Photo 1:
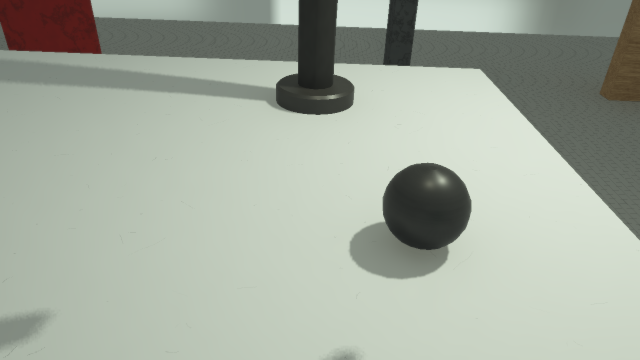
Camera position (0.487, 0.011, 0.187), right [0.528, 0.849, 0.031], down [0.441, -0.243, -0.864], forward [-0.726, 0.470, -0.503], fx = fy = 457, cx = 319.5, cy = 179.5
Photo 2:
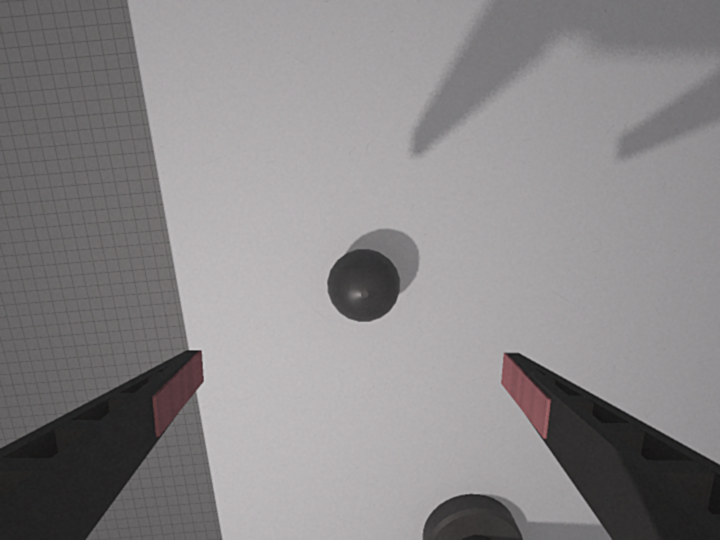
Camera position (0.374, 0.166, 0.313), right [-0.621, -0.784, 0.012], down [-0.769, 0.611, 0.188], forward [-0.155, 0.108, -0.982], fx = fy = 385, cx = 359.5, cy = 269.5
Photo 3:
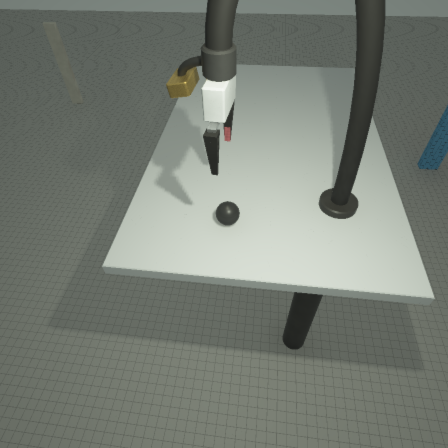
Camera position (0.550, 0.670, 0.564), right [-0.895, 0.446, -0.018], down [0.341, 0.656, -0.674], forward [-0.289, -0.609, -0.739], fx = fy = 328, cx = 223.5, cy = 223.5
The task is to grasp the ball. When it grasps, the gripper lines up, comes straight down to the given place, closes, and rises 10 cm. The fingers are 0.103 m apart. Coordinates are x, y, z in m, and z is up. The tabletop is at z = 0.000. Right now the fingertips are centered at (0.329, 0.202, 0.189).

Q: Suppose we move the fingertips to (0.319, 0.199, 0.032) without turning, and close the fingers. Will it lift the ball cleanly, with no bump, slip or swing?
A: Yes.
